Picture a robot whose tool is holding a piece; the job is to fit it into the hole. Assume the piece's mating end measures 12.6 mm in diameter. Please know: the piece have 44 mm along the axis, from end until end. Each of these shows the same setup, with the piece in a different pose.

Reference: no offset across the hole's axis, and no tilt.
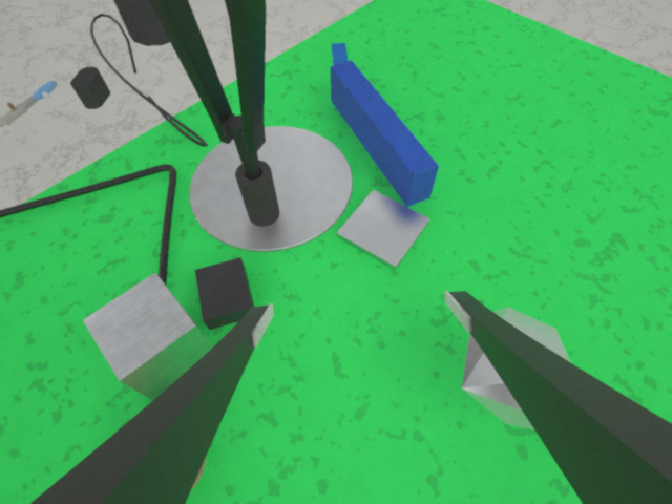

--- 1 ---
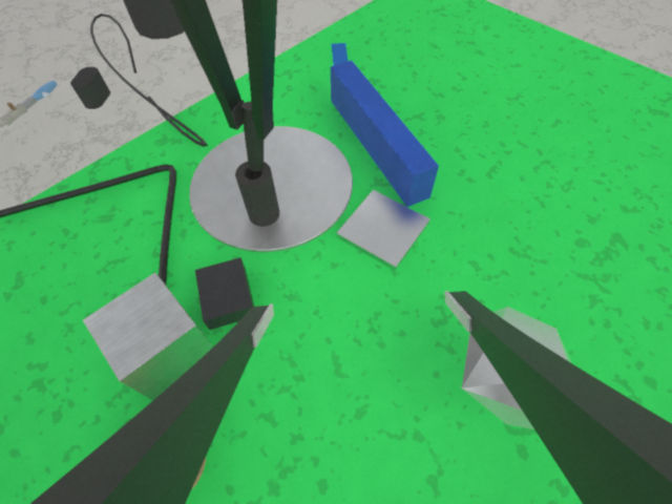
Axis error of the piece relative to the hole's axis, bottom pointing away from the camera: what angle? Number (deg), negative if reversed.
-14

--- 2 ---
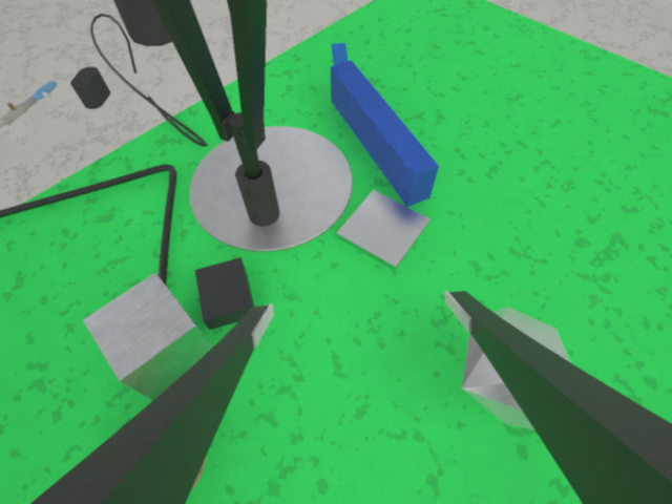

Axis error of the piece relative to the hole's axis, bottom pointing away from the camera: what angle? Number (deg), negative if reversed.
0

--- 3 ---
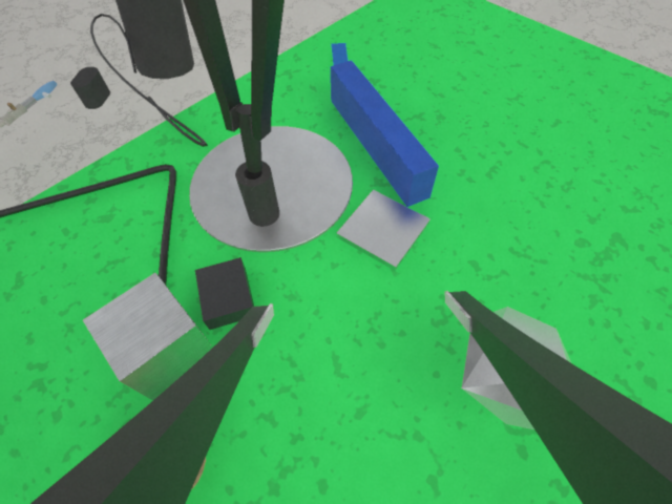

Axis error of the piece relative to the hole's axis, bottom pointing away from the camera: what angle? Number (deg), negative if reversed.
-9

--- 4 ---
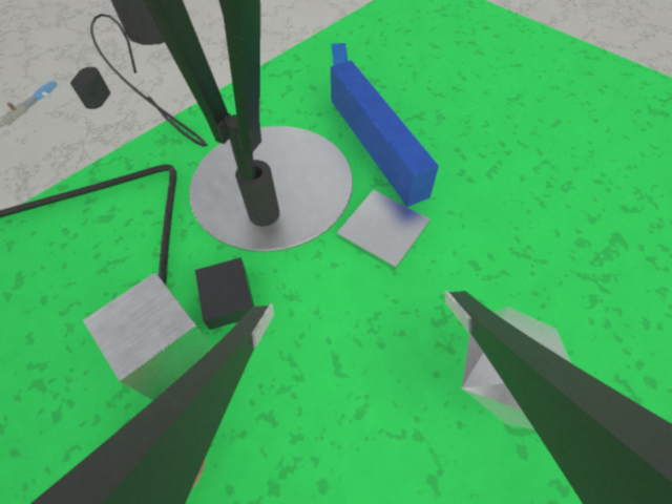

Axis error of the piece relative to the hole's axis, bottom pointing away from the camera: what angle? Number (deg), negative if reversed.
-4

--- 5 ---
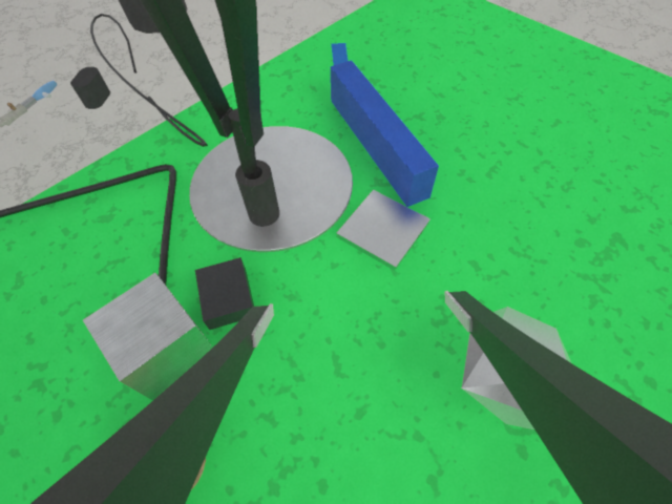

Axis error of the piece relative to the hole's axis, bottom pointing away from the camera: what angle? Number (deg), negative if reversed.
-3

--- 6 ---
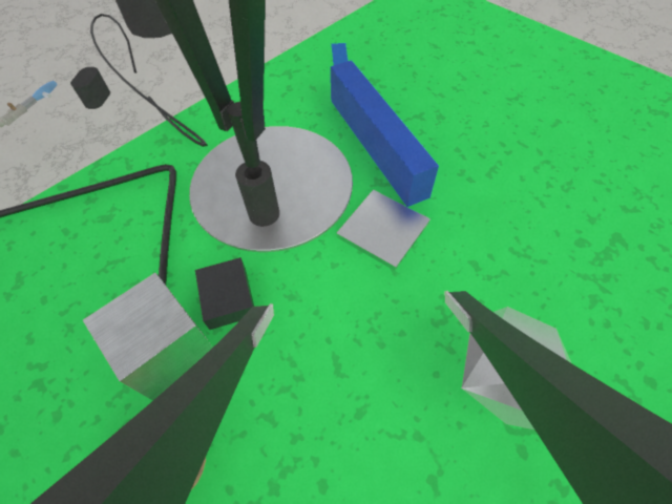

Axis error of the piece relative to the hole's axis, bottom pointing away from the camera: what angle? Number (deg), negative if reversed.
0

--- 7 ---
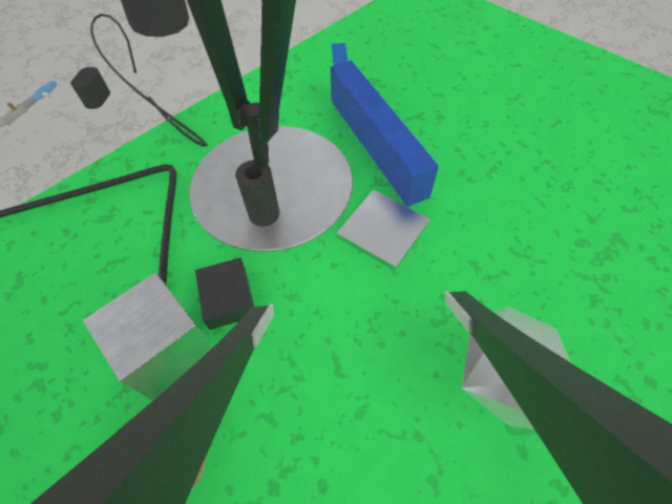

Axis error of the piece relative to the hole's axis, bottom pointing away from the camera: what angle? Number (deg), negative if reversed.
0
